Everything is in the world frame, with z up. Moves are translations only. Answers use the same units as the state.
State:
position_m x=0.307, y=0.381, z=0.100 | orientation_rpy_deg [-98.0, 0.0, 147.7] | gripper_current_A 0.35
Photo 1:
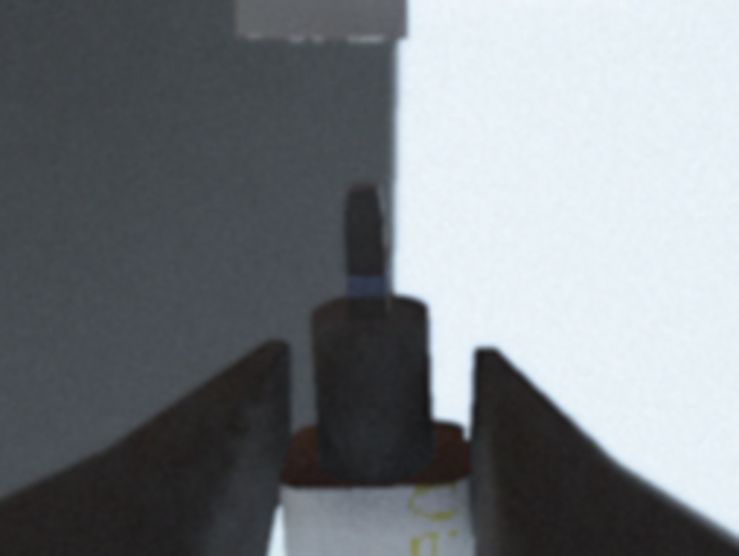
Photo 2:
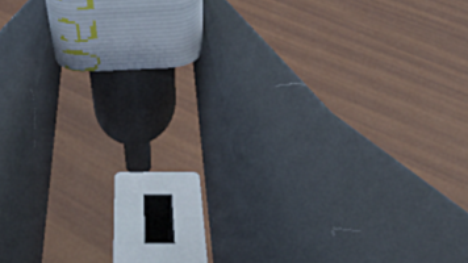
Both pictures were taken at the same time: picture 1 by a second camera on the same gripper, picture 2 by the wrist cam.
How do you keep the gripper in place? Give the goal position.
x=0.307, y=0.381, z=0.100

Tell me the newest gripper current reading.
0.35 A
